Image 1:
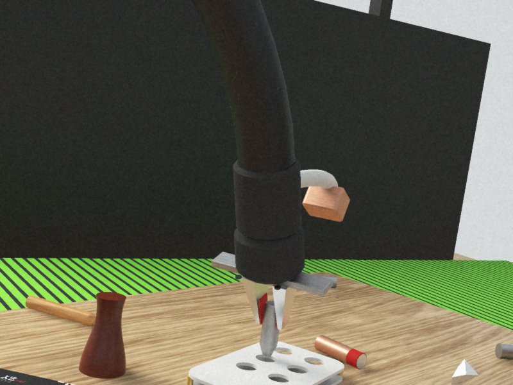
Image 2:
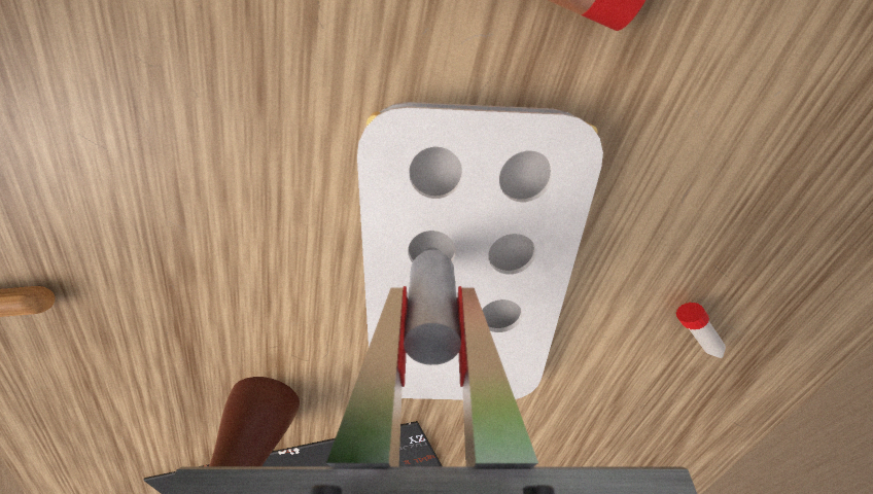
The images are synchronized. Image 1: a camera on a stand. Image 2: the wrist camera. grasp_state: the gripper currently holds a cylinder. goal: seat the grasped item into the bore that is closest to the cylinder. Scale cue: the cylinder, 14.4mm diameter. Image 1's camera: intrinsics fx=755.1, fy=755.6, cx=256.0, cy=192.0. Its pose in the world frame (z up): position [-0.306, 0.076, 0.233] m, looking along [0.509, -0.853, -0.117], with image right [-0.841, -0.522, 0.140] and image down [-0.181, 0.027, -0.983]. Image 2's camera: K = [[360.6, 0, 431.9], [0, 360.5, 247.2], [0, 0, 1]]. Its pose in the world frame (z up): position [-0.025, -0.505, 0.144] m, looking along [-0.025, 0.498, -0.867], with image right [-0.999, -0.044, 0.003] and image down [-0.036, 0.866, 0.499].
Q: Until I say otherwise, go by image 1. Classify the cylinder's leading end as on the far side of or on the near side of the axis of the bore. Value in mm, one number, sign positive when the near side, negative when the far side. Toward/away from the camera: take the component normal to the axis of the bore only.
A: 0.1

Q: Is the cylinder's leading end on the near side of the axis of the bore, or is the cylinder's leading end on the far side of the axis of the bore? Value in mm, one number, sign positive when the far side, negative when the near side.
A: -0.1

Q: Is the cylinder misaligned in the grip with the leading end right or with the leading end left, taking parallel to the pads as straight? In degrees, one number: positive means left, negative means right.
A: 0.0

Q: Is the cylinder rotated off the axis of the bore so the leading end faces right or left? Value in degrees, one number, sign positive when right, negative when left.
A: 0.2
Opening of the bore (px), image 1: (266, 358)
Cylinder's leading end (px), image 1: (266, 354)
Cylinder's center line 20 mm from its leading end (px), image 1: (270, 330)
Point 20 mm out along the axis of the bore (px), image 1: (269, 334)
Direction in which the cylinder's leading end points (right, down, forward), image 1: [-0.14, 0.98, 0.12]
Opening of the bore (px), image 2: (431, 251)
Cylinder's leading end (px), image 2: (432, 256)
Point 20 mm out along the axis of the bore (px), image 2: (431, 284)
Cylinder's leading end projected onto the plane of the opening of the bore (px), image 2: (432, 251)
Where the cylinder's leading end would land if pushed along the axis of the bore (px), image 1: (266, 358)

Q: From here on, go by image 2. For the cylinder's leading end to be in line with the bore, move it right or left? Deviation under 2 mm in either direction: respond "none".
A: none
